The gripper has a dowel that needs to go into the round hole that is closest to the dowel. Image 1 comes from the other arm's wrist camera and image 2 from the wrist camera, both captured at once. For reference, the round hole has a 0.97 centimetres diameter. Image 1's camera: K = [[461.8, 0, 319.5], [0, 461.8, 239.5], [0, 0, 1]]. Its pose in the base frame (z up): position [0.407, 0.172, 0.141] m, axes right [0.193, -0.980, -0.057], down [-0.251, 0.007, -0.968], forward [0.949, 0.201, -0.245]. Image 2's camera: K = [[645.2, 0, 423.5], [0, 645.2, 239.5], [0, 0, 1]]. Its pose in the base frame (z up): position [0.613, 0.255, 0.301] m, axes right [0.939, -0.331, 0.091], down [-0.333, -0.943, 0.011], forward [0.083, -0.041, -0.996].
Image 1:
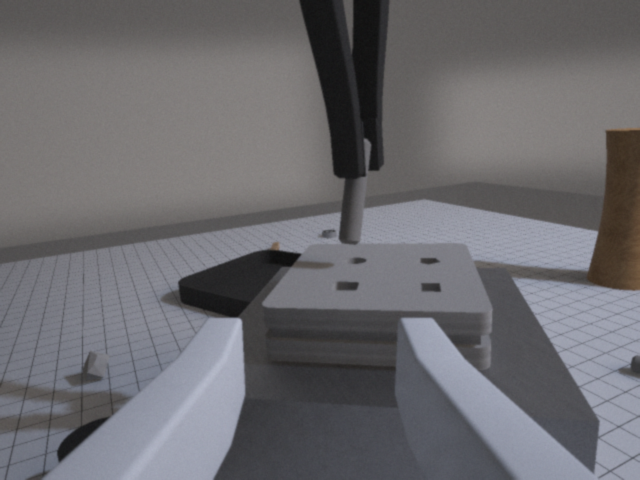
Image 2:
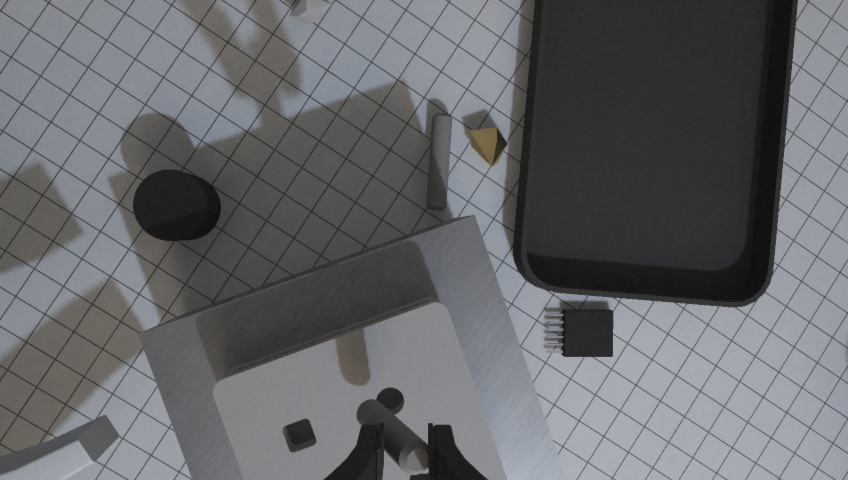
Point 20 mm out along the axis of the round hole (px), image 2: [392, 418]
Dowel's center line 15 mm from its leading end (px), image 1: [352, 208]
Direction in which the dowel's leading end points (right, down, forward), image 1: [-0.11, 0.99, 0.01]
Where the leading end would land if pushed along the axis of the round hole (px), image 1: [349, 265]

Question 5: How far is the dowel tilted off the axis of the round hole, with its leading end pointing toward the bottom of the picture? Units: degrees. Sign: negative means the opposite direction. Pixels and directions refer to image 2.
-1

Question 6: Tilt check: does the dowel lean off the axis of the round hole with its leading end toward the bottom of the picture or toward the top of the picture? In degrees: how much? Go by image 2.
Up, 1°
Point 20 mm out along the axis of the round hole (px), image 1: [354, 216]
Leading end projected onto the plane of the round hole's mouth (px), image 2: [368, 404]
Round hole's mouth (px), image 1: [355, 260]
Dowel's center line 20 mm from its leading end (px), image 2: [388, 430]
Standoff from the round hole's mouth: 10 mm

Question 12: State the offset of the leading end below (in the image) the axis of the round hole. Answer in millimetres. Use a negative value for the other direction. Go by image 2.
1

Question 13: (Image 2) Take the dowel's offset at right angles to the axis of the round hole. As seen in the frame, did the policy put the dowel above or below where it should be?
Below
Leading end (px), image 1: [348, 244]

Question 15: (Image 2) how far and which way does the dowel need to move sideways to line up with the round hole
7 mm right

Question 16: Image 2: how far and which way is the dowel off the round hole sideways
7 mm left
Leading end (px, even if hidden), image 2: [368, 412]
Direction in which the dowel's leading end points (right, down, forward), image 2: [-0.37, -0.03, 0.93]
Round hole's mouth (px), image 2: [390, 401]

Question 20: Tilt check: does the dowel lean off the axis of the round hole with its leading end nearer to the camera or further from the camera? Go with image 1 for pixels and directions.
Nearer

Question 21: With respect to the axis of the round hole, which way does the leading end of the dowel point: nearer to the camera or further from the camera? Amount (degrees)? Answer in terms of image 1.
Nearer, 14°
